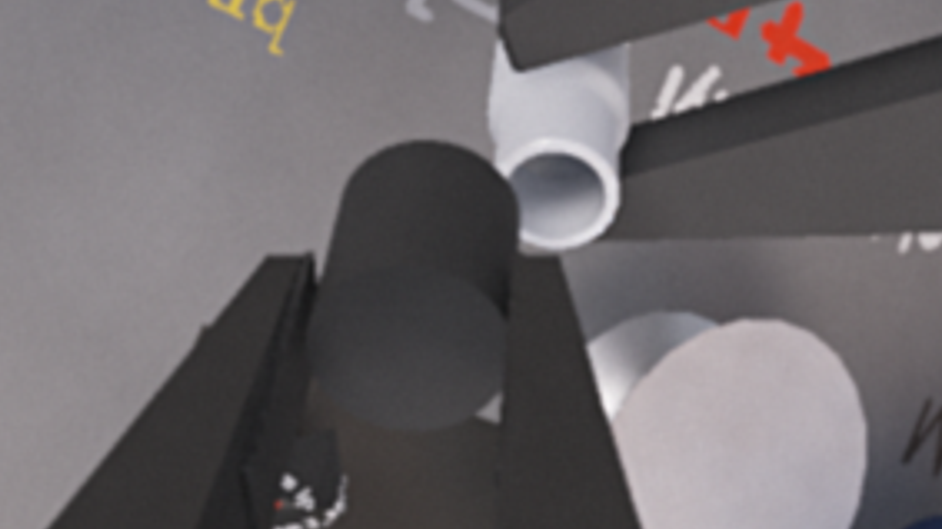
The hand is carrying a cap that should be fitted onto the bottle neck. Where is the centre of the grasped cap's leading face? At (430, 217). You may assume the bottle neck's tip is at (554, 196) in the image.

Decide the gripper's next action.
Shift the cap 13 mm right and 2 mm to the far side. Then slide it straight on.
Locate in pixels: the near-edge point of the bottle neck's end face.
(562, 141)
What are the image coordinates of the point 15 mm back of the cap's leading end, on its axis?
(417, 299)
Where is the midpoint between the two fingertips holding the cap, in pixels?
(417, 291)
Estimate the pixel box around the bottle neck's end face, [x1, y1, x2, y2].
[491, 141, 617, 248]
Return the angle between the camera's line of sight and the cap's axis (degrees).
32
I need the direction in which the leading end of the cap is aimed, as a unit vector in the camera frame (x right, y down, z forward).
[-0.01, -0.53, 0.85]
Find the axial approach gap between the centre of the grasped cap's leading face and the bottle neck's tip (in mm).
10
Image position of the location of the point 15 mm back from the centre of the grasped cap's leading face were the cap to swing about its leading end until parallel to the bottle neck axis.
(415, 299)
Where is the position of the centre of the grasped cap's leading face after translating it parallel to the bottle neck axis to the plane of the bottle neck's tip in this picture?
(439, 170)
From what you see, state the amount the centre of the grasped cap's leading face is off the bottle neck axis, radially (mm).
13
